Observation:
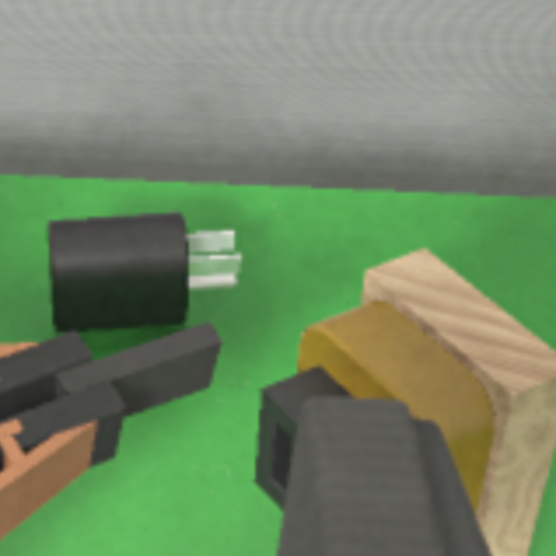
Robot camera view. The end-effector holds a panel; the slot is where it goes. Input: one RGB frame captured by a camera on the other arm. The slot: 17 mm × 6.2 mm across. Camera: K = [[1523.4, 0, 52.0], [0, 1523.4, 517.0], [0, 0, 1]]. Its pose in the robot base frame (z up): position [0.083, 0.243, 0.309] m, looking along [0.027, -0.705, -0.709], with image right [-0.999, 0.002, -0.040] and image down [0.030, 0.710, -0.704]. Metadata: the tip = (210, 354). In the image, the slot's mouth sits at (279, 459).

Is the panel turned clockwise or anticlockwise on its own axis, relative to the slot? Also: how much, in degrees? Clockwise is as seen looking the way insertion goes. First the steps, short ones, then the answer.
Across its tip, its midline runs from (203, 345) to (216, 364)
Matched to the slot, that would run from (203, 347) to (217, 362)
So it's rolled about 15° clockwise
Final answer: Clockwise, 15 degrees

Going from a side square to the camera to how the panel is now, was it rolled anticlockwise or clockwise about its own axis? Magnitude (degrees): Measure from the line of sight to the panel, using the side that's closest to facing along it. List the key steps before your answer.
Across its tip, its midline runs from (203, 345) to (216, 364)
Square to the camera, that would run from (205, 342) to (214, 367)
So it's rolled about 32° anticlockwise
Final answer: Anticlockwise, 32 degrees

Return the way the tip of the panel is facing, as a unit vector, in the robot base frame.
[-0.90, -0.43, 0.00]

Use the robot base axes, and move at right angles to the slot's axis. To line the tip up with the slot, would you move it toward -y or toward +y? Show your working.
Move toward the bottom of the picture ≈ 27.4 mm, along [-0.35, 0.64, -0.68]
Move away from the viewer ≈ 3.9 mm, along [0.32, -0.60, -0.73]
y: 27.4 × 0.64 + 3.9 × -0.6 = 15.2 mm
Final answer: +y

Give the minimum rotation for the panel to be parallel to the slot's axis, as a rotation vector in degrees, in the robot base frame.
[0, 0, 3]

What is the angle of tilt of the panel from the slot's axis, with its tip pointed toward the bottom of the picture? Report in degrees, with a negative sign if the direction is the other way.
+2

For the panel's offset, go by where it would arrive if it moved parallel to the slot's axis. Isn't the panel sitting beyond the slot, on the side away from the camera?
No

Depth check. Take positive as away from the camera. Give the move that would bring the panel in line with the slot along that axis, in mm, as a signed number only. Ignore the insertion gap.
+3.9

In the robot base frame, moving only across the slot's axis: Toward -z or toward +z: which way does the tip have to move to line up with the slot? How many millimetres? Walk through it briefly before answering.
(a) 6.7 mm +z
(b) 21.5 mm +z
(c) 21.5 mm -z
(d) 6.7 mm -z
Move toward the bottom of the picture ≈ 27.4 mm, along [-0.35, 0.64, -0.68]
Move away from the viewer ≈ 3.9 mm, along [0.32, -0.60, -0.73]
z: 27.4 × -0.68 + 3.9 × -0.73 = -21.5 mm
Final answer: c

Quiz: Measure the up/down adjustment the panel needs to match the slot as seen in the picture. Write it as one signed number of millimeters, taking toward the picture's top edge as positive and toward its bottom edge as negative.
-27.4 mm

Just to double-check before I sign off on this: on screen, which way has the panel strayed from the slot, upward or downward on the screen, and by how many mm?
Upward, 27.4 mm

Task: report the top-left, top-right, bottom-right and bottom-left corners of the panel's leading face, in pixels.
(209, 321), (223, 341), (210, 387), (198, 367)

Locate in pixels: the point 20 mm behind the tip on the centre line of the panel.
(130, 383)

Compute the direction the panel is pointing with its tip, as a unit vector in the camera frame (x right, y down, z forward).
[0.90, -0.34, 0.28]

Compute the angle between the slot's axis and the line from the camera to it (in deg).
63 degrees

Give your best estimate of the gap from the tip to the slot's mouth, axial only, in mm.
8.2 mm

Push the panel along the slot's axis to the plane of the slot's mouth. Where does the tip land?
(241, 342)

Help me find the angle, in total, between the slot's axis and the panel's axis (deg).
3 degrees
